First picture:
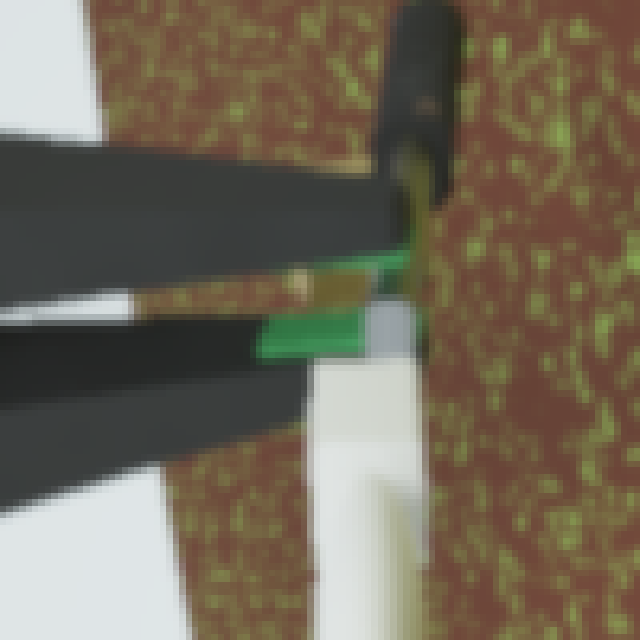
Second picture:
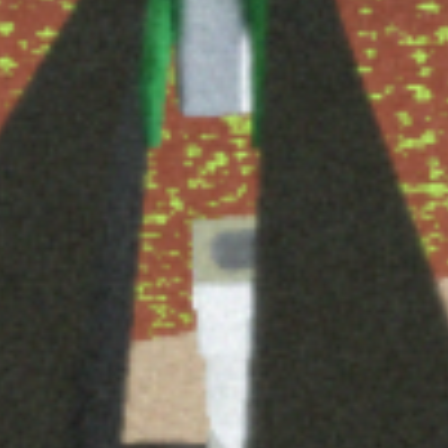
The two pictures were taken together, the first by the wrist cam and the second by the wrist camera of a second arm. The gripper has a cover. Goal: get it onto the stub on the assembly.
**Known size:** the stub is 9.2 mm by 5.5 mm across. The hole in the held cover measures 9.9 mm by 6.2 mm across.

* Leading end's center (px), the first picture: [367, 422]
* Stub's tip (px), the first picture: [389, 336]
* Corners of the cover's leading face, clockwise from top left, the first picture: [312, 361], [418, 357], [421, 481], [319, 484]
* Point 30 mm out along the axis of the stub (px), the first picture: [373, 459]
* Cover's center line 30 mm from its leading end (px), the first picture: [370, 575]
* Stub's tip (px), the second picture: [216, 97]
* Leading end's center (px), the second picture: [248, 249]
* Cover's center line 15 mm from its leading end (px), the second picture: [249, 309]
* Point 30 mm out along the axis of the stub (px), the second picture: [223, 256]
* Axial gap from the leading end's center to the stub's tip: 28.0 mm
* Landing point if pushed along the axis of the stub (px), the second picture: [245, 100]
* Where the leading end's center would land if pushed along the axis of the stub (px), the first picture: [383, 310]

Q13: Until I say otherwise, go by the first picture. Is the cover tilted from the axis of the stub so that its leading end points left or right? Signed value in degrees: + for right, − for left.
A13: -4

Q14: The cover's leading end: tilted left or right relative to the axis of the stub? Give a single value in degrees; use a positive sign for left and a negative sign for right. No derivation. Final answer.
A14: +4

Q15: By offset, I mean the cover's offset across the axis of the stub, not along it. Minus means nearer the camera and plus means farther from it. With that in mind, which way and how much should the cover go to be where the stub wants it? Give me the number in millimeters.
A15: +3.2 mm

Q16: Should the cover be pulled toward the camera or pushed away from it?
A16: pushed

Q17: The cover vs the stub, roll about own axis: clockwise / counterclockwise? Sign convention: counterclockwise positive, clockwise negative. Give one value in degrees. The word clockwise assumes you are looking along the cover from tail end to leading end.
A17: +1
